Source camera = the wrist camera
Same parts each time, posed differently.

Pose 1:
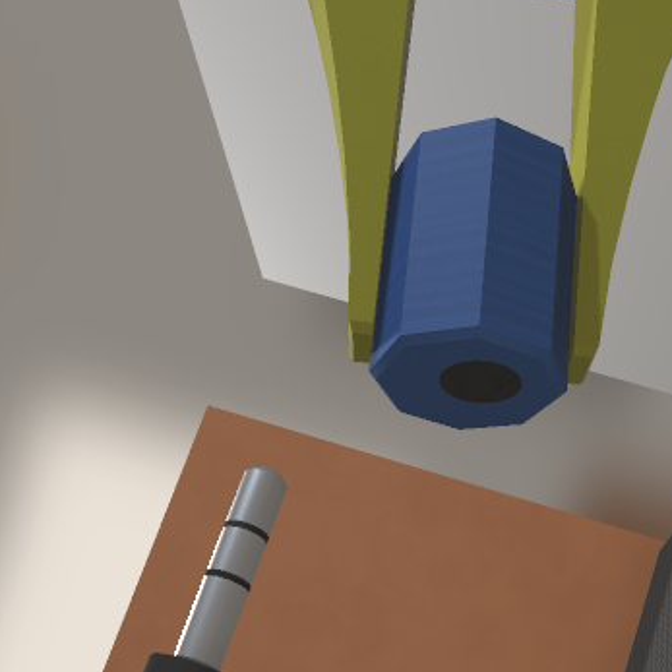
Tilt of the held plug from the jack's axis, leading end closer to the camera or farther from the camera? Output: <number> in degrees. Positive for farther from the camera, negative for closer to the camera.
1.9
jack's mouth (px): [480, 382]
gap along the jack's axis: 12.5 mm

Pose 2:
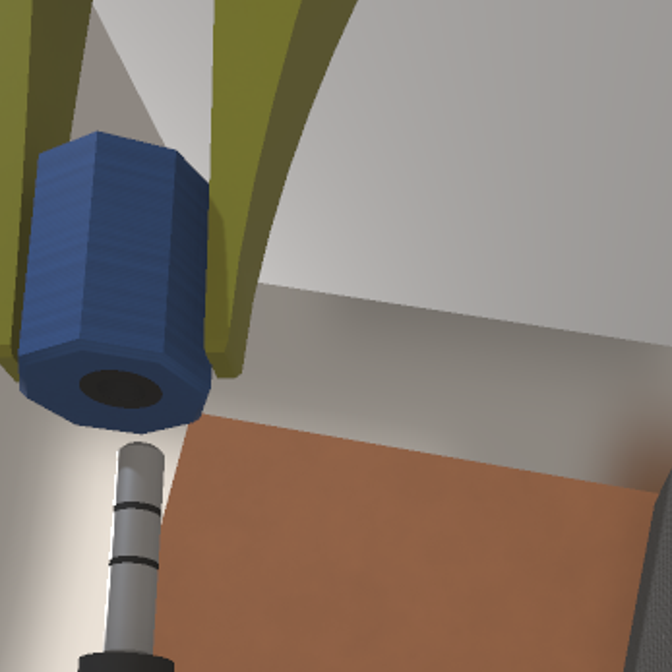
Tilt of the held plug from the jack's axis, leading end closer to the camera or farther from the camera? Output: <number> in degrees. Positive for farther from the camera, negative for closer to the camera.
0.0
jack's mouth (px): [121, 389]
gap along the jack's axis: 8.9 mm

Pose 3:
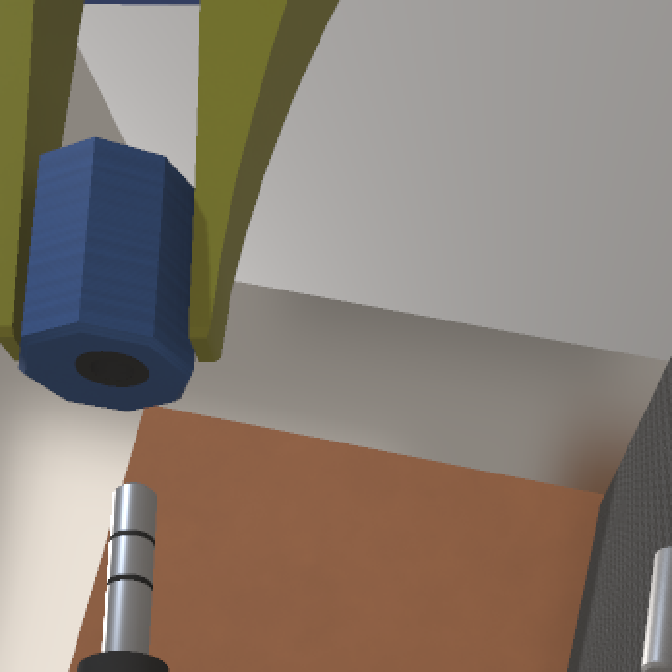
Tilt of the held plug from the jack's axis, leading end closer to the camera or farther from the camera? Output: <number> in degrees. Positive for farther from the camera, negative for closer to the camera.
14.6
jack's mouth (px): [112, 369]
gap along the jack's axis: 20.2 mm

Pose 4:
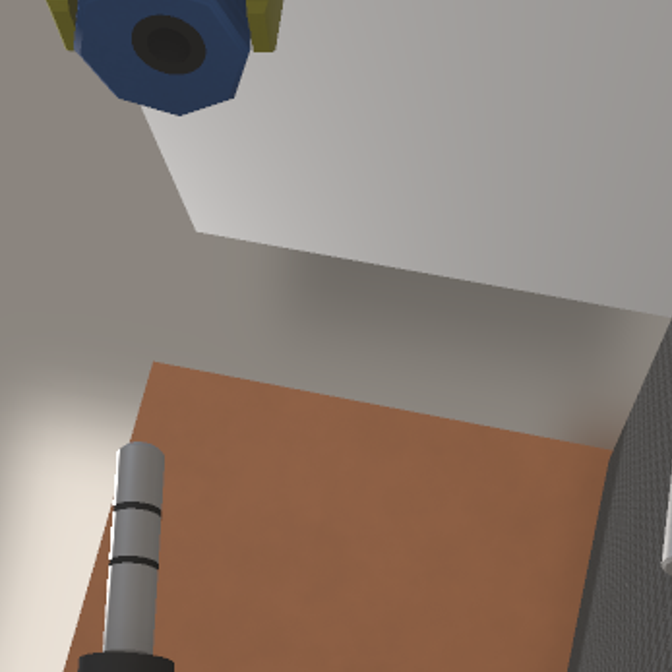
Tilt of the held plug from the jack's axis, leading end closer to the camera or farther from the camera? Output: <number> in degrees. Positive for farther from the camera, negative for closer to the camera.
0.0
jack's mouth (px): [168, 45]
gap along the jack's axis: 67.0 mm

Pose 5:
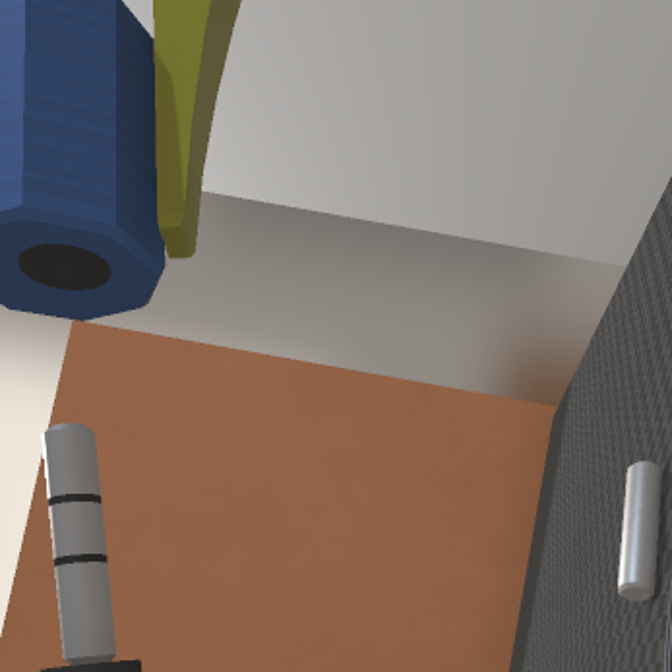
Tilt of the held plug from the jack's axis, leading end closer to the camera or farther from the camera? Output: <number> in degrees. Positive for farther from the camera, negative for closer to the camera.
-5.5
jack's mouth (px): [65, 267]
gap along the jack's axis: 20.7 mm

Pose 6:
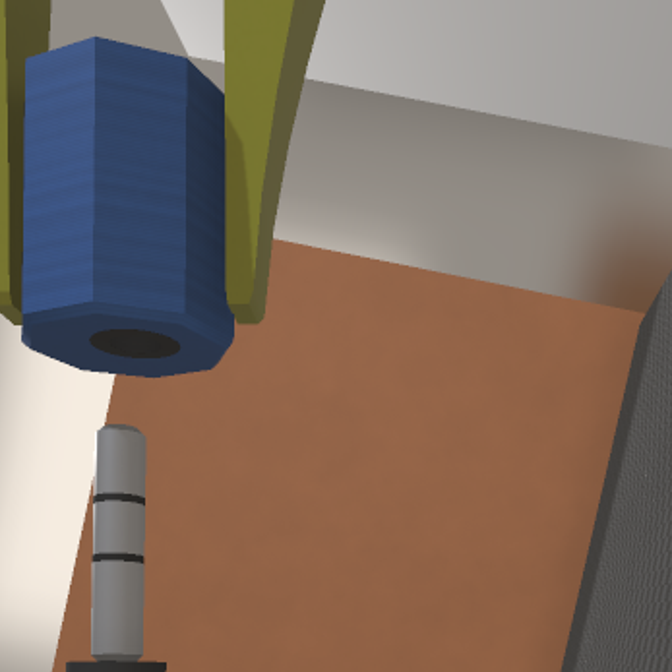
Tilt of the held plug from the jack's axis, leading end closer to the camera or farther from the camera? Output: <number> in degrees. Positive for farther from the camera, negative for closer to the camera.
1.7
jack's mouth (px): [135, 344]
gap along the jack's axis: 10.7 mm

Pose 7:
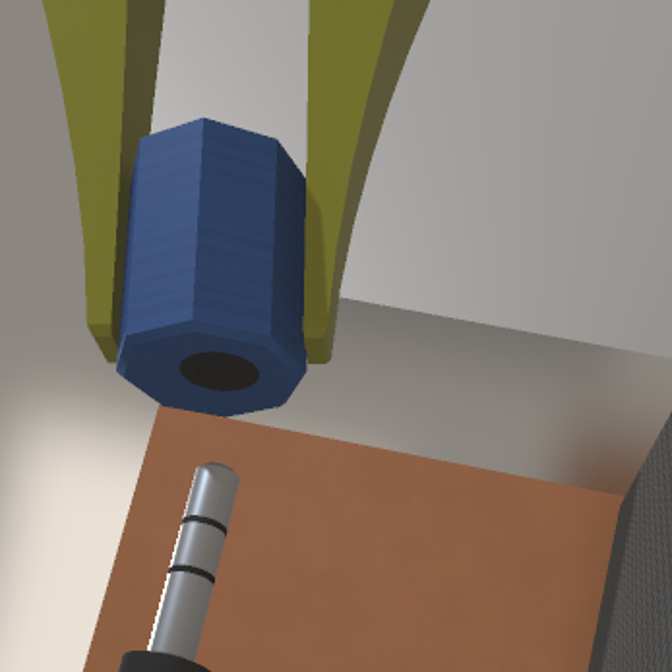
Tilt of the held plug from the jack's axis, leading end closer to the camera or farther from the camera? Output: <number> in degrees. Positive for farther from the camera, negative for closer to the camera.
4.2
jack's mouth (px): [219, 372]
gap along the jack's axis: 13.3 mm

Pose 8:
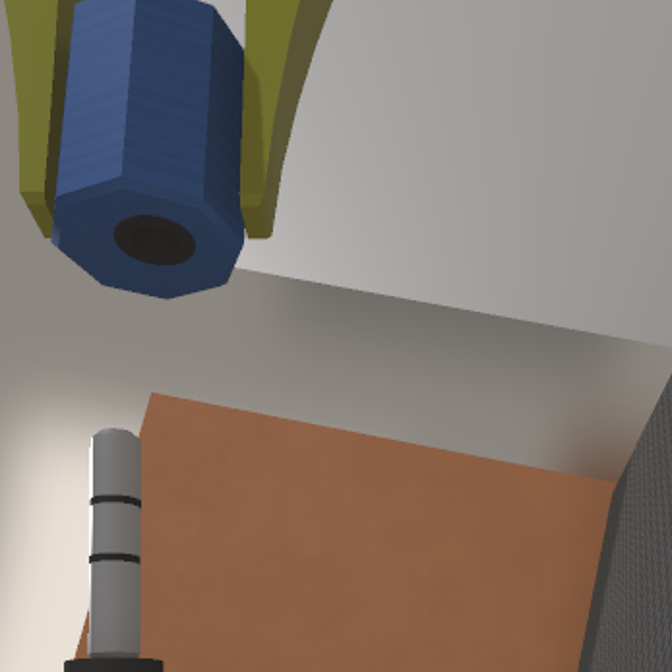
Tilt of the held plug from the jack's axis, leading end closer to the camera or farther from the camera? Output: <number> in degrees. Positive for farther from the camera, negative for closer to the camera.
-6.3
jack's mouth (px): [155, 241]
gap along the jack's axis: 30.5 mm
